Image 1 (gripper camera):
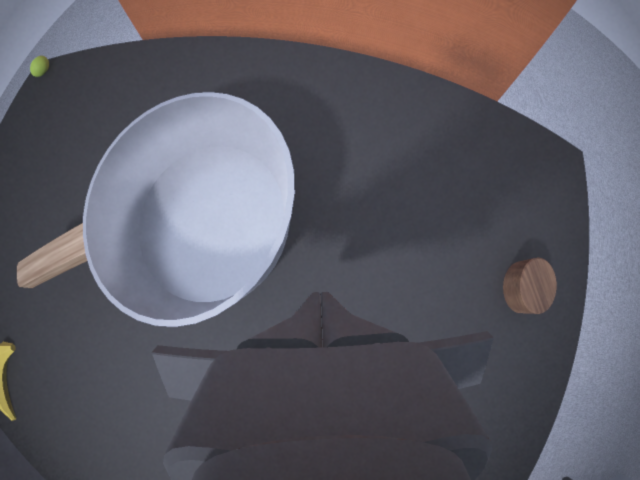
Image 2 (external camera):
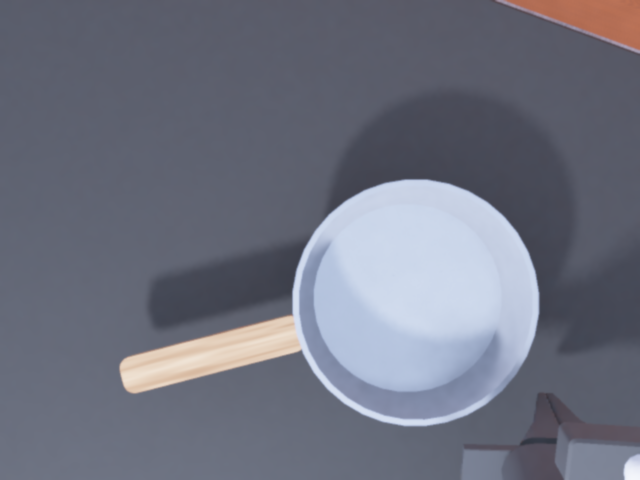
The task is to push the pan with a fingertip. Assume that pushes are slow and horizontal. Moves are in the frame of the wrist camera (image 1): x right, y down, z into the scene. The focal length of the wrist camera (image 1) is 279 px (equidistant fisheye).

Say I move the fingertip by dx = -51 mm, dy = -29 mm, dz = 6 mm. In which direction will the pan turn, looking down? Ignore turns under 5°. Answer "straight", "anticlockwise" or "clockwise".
straight

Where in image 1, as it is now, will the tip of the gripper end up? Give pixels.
(237, 244)

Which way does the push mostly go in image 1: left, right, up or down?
left
